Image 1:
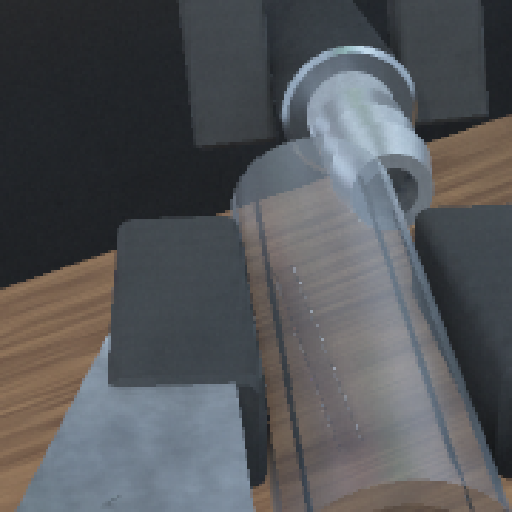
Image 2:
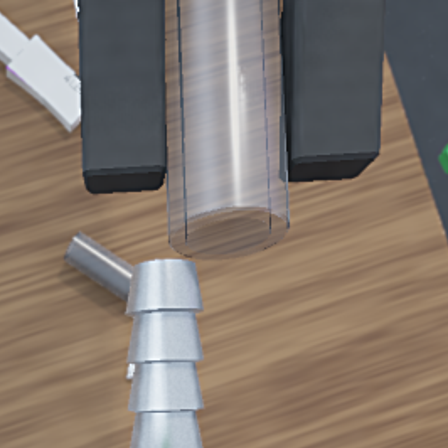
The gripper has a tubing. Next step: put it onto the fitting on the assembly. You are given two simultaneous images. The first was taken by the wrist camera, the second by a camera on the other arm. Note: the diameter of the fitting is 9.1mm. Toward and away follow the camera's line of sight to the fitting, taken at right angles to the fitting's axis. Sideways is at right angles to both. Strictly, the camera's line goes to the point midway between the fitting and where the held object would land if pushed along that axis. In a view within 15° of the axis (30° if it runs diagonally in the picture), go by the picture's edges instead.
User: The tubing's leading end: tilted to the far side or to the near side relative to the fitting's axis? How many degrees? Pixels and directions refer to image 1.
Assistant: 11° to the near side
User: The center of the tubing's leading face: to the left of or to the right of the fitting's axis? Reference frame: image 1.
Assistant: Left
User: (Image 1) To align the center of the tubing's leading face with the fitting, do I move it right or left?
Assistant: Right
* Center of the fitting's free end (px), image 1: (392, 192)
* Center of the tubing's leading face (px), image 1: (311, 205)
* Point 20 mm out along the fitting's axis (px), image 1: (448, 299)
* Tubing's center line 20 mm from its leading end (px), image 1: (351, 366)
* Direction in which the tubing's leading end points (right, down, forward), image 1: [-0.03, -0.56, 0.83]
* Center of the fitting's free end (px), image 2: (164, 265)
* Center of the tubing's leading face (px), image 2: (227, 237)
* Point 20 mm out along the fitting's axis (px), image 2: (162, 77)
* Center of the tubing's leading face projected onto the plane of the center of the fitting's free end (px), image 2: (227, 262)
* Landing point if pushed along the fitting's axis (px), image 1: (307, 193)
